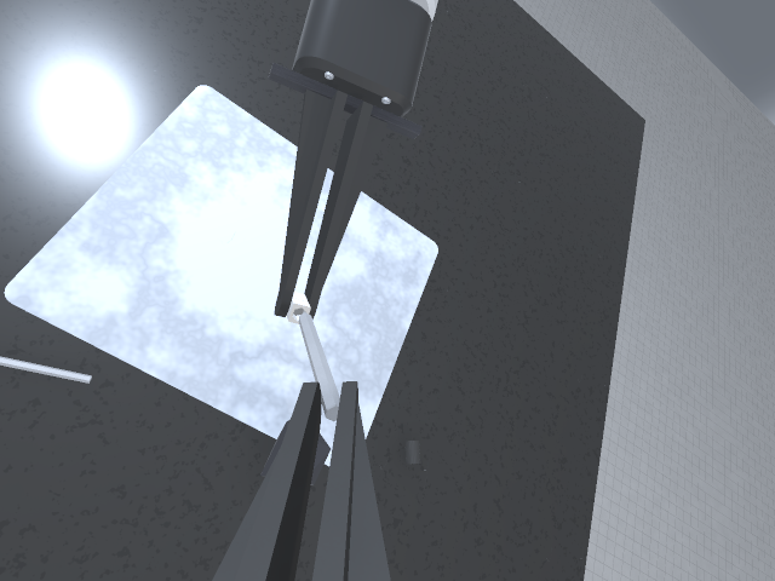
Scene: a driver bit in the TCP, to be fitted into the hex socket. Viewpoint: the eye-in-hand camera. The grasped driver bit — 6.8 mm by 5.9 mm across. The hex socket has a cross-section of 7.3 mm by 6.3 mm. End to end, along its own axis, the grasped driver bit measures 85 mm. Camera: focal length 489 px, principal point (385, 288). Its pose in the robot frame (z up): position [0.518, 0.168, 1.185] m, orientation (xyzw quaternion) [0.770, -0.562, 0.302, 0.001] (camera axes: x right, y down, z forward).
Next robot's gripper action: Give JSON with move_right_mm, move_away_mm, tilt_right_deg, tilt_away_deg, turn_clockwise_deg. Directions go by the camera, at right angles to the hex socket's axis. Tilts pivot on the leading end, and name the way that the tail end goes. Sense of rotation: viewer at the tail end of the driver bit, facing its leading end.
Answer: {"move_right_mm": -1.7, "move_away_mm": 2.4, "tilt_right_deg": 1, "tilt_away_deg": -2, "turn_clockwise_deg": 16}

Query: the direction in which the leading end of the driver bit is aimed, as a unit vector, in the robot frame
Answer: [0.65, 0.04, -0.76]

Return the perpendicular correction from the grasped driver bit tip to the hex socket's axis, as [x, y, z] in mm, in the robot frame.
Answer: [-2.3, -0.4, -1.8]

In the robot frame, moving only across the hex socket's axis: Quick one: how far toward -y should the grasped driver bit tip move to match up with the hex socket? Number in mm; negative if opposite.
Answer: 0.4

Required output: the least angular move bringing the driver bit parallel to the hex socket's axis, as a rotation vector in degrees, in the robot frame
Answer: [0, 2, 0]
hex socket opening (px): (299, 314)
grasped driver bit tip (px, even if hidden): (304, 318)
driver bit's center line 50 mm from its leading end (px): (319, 365)
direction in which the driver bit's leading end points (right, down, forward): [-0.27, -0.32, 0.91]
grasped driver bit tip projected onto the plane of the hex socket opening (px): (301, 309)
